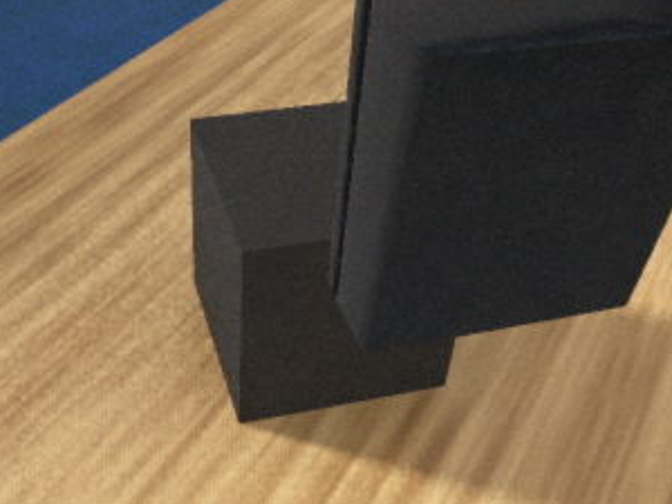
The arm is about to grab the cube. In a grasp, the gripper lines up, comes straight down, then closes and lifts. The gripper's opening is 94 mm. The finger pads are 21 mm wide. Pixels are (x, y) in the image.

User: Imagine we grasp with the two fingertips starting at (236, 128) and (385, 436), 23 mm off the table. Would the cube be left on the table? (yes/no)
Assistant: no
